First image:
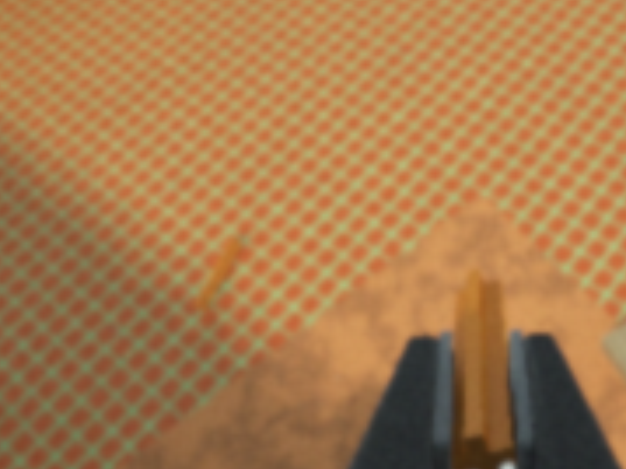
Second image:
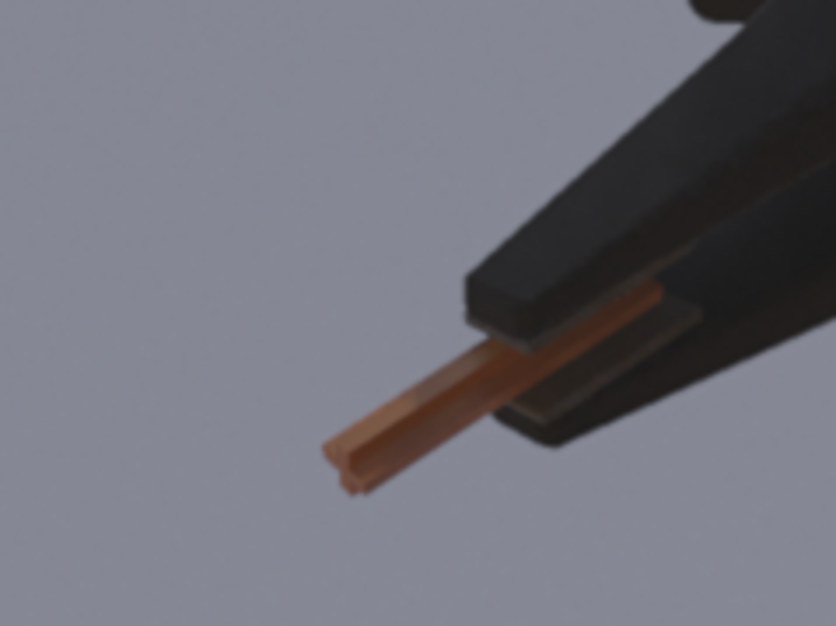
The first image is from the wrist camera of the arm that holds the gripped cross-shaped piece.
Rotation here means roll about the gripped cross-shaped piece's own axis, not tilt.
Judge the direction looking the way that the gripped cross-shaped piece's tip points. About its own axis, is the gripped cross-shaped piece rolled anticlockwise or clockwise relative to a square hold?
Anticlockwise
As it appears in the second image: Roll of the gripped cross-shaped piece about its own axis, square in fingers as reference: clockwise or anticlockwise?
Clockwise
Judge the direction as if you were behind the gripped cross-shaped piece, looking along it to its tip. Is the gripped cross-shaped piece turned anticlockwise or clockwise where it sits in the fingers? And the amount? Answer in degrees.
17 degrees anticlockwise
